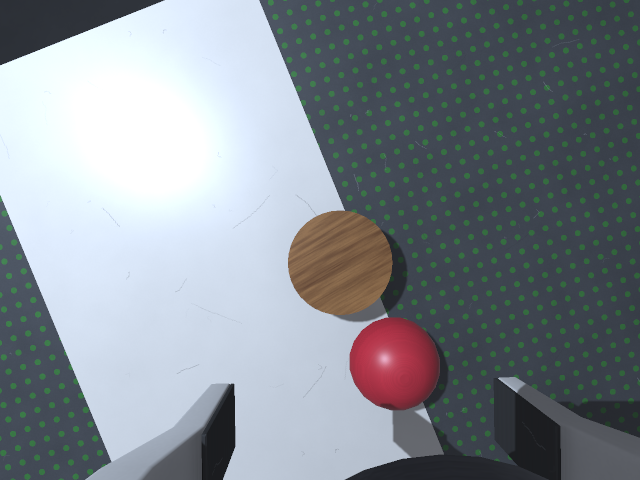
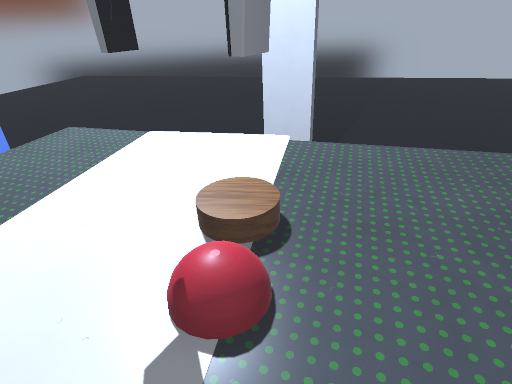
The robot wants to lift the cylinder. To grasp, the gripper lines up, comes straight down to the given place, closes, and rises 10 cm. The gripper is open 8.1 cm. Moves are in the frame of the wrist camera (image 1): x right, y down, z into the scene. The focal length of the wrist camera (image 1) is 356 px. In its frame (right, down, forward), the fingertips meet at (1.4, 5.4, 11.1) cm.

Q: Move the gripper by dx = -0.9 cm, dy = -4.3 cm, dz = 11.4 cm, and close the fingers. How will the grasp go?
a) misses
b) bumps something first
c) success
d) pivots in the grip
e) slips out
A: c
